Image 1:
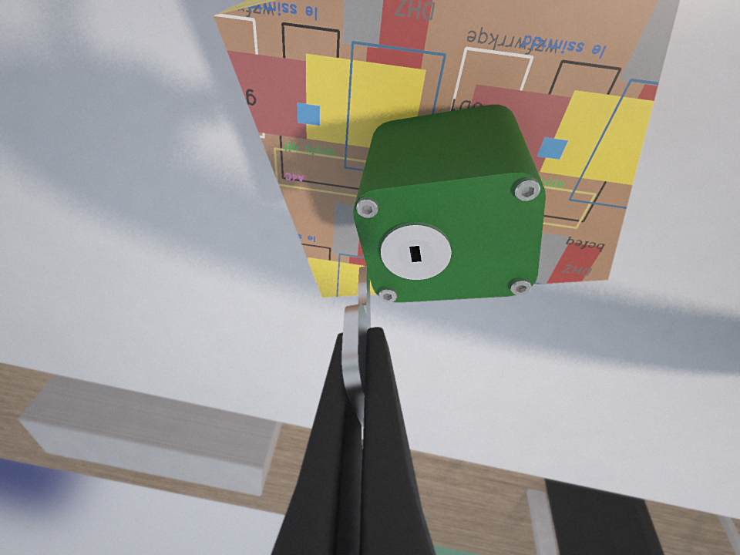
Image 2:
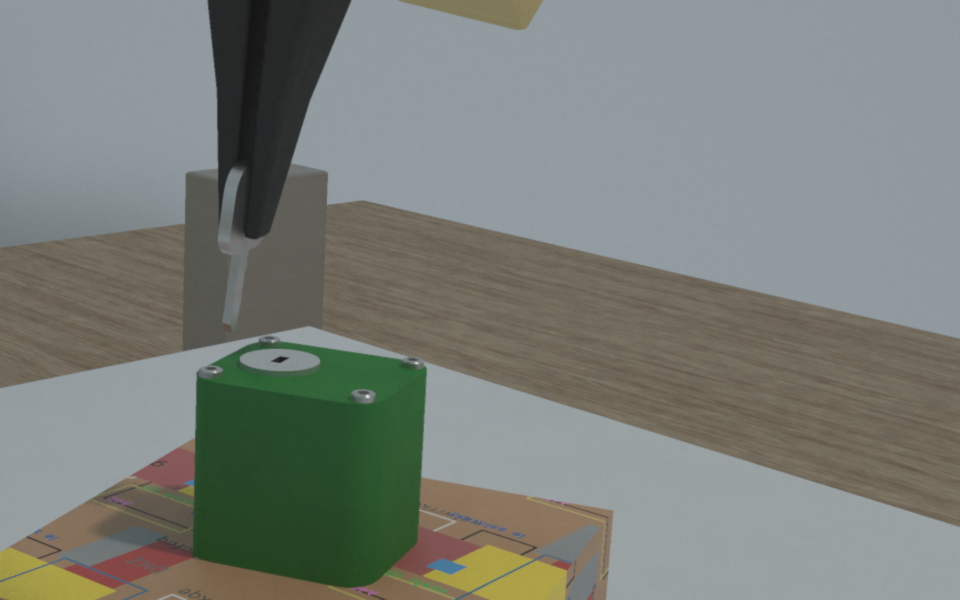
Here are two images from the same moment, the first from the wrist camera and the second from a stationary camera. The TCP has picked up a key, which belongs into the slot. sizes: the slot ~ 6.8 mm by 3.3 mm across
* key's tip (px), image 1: (363, 268)
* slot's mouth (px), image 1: (415, 254)
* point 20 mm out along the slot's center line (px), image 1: (413, 296)
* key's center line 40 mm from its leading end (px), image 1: (363, 369)
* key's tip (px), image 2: (229, 330)
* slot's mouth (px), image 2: (280, 359)
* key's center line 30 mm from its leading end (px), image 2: (243, 234)
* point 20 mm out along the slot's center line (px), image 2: (282, 293)
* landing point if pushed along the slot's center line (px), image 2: (229, 351)
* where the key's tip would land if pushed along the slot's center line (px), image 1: (366, 256)

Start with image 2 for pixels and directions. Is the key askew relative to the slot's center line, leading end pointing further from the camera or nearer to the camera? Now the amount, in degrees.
further, 4°

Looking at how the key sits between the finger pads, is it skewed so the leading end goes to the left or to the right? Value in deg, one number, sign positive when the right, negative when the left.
0

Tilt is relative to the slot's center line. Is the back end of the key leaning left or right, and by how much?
Right, 6°

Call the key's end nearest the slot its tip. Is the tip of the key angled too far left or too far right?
Too far left

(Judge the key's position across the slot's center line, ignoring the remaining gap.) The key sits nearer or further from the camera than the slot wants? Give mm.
Further, 8 mm.

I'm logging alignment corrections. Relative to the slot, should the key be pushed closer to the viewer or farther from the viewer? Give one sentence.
It should be pushed closer to the viewer.

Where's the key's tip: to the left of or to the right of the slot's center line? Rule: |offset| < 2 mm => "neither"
left

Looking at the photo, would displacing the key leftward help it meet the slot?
No

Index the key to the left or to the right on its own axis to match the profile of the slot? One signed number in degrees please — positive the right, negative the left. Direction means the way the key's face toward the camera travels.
-2
